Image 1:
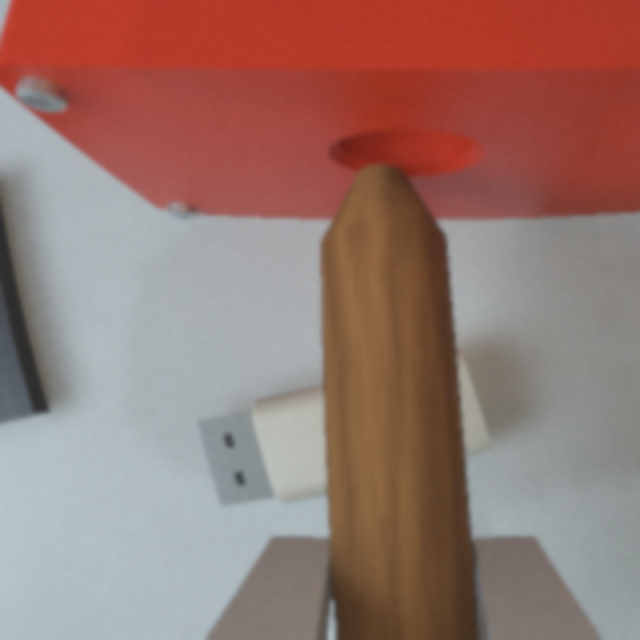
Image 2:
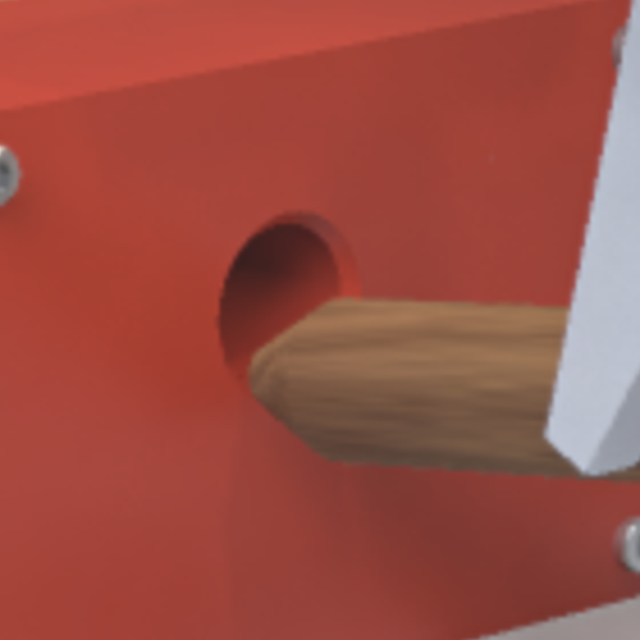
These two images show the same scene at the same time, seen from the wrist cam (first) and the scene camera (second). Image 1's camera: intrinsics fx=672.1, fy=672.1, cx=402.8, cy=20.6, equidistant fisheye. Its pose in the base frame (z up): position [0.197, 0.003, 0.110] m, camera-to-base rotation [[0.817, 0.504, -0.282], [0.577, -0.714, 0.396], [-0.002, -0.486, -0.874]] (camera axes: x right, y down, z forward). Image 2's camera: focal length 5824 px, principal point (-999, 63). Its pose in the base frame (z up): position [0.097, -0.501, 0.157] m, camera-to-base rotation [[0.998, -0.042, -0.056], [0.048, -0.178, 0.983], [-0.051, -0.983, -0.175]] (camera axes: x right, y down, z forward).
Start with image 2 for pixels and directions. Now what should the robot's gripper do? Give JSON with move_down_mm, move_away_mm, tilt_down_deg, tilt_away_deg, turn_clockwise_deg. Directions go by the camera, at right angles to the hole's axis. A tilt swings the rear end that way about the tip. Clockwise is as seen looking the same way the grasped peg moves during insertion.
{"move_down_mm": -6.4, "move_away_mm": 1.2, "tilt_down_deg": 7, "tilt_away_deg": -1, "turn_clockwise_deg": 0}
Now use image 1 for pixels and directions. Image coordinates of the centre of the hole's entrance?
(406, 155)
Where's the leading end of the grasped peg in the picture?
(380, 173)
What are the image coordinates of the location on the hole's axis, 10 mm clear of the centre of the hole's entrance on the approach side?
(406, 241)
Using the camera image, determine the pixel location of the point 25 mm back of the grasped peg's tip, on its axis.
(391, 379)
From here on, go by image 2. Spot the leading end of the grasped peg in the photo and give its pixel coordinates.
(269, 376)
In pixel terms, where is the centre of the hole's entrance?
(290, 308)
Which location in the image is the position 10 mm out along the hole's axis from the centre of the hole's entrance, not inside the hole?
(370, 326)
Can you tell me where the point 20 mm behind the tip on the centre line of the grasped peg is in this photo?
(440, 385)
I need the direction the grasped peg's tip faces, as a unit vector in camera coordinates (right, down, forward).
[-0.58, 0.00, 0.82]
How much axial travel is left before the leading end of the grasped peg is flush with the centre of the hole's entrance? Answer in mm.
0.5 mm
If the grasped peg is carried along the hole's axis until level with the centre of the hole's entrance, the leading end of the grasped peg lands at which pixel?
(265, 375)
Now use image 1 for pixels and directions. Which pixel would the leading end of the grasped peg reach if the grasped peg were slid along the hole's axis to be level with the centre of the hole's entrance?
(380, 169)
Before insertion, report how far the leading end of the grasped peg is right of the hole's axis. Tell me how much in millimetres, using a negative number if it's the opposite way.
-3.1
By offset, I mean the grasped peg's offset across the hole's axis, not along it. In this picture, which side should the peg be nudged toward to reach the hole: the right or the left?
It should be nudged toward the right.
